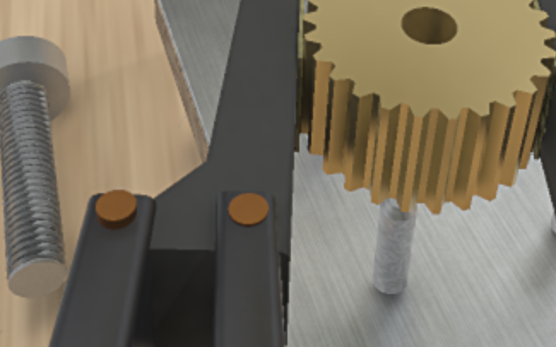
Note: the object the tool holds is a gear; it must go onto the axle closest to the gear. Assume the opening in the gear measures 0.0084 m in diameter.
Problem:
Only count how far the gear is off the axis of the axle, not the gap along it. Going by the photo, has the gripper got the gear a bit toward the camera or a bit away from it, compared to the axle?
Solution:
A bit toward the camera, 11.7 mm.
